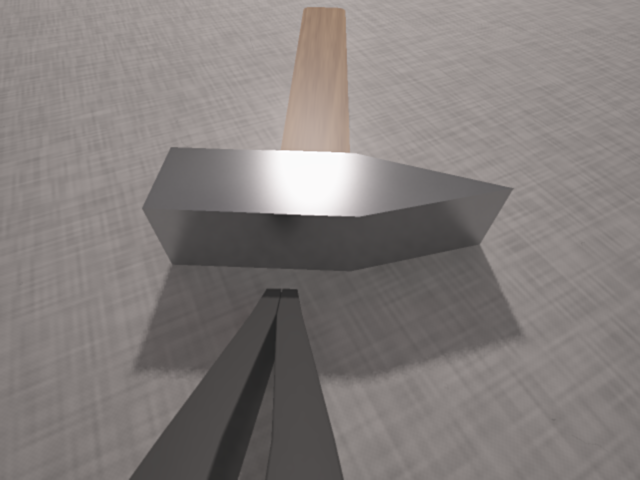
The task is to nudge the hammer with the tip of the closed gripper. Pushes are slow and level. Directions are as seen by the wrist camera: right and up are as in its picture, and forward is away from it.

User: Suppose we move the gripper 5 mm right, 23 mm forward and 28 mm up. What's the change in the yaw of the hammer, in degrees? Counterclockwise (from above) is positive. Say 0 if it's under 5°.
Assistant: 0
